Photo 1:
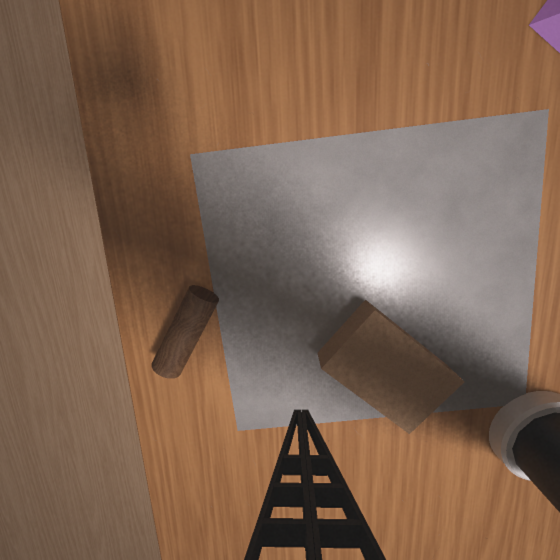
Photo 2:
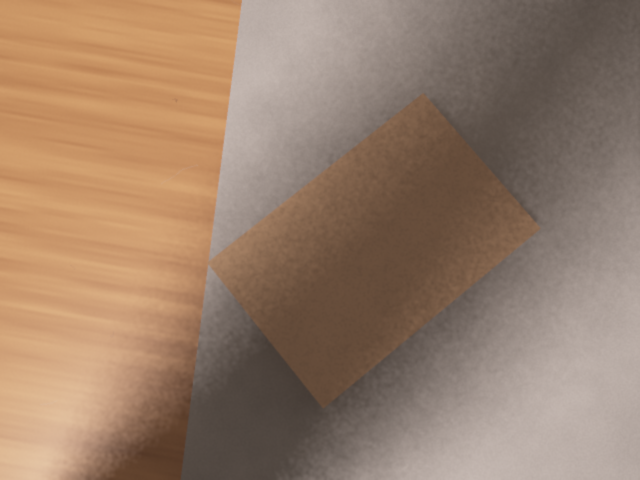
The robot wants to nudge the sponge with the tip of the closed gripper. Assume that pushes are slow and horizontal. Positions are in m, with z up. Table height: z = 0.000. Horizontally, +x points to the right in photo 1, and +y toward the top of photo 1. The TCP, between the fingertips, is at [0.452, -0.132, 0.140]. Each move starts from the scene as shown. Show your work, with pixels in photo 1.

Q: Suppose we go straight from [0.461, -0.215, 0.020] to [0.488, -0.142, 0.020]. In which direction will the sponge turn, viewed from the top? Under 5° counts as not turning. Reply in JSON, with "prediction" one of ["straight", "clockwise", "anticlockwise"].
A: Center of mass: [387, 366]
Path: [301, 407] to [333, 334]
Looking along the push, its line passes 0.060 m left of the center of mass.
Pushing on the left turns it clockwise.
Answer: {"prediction": "clockwise"}

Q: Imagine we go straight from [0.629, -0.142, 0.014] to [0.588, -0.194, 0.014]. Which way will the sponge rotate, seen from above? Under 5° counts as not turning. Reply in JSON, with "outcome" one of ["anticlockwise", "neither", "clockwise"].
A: Center of mass: [387, 366]
Path: [492, 331] to [438, 383]
Looking along the push, its line passes 0.050 m left of the center of mass.
Pushing on the left turns it clockwise.
Answer: {"outcome": "clockwise"}

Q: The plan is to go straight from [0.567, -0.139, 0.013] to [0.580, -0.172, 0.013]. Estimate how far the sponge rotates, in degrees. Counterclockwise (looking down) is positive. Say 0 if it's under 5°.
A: Center of mass: [387, 366]
Path: [422, 328] to [431, 362]
Looking along the push, its line passes 0.040 m left of the center of mass.
Pushing on the left turns it clockwise.
Answer: -12

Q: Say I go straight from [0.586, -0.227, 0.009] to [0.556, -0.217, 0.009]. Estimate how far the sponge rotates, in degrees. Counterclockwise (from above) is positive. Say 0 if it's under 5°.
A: Center of mass: [387, 366]
Path: [430, 411] to [399, 402]
Looking along the push, its line passes 0.033 m left of the center of mass.
Pushing on the left turns it clockwise.
Answer: -13
